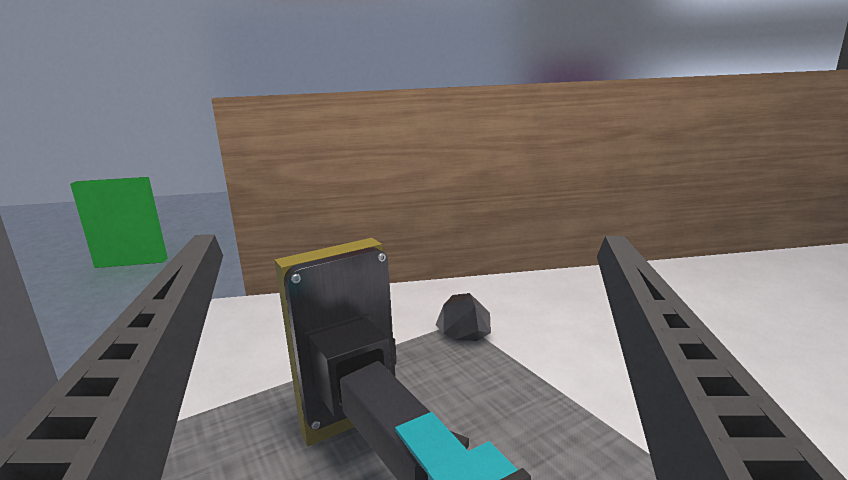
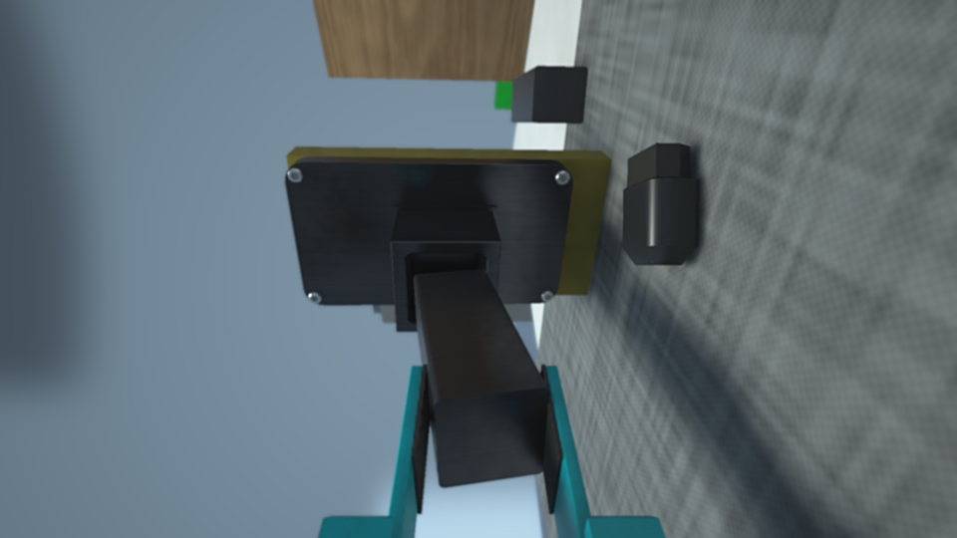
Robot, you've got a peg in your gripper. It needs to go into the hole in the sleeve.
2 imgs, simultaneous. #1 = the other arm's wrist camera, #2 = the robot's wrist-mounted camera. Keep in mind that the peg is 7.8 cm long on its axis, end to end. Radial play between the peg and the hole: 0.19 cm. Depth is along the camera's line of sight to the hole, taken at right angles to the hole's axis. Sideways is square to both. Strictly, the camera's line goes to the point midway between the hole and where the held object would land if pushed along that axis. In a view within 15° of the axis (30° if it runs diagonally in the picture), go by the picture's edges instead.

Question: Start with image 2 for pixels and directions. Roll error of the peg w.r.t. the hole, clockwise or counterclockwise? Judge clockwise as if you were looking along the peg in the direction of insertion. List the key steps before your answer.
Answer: Across its leading end, its midline runs from [415, 307] to [486, 301]
Matched to the hole, that would run from [415, 306] to [486, 302]
So it's rolled about 2° counterclockwise
Answer: counterclockwise
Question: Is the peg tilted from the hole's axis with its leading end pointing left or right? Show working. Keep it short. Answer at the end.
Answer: Leading end at [451, 304]
50 mm back along its center line: [473, 376]
If it were straight, that would be at [455, 390]
The difference has a component of 18.3 px right
At about 3.22 px/mm, that's 18.3 / 3.22 = 5.7 mm
Its back end leans asin(5.7 / 50) = 7° that way, so its leading end points left
Answer: left
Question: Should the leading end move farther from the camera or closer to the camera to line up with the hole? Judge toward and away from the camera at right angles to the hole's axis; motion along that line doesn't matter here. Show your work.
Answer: Image 2: leading end at [451, 304], hole at [446, 289]
Image 1: leading end at [361, 386], hole at [361, 377]
Let g be the gap along the axis, d the offset away from image 2's camera, and s the offset to the right in image 2
s ≈ 1.9 mm
In image 2 it looks 6.1 mm out along the axis: 0.51 g + 0.86 d - 0.01 s = 6.1
In image 1 it looks 4.4 mm out along the axis: 0.65 g - 0.33 d + 0.69 s = 4.4
Solving: g = 6.4 mm, d = 3.3 mm
Answer: closer
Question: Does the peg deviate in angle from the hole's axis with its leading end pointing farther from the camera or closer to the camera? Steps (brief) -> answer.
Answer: Leading end at [451, 304]
50 mm back along its center line: [473, 376]
If it were straight, that would be at [455, 390]
The difference has a component of 11.5 px closer to the camera
At about 2.45 px/mm, that's 11.5 / 2.45 = 4.7 mm
Its back end leans asin(4.7 / 50) = 5° that way, so its leading end points farther from the camera
Answer: farther
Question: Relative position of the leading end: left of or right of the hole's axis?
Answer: right
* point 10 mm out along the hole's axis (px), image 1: [368, 385]
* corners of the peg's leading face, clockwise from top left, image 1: [339, 378], [379, 359], [381, 393], [343, 413]
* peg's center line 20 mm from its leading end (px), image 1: [378, 405]
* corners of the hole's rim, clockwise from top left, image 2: [404, 254], [487, 254], [483, 321], [407, 322]
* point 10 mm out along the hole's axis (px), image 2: [446, 302]
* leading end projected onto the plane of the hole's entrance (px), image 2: [451, 296]
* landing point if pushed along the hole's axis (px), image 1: [357, 381]
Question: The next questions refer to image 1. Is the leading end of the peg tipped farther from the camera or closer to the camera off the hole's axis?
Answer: closer
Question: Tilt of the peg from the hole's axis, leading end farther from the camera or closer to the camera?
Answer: closer
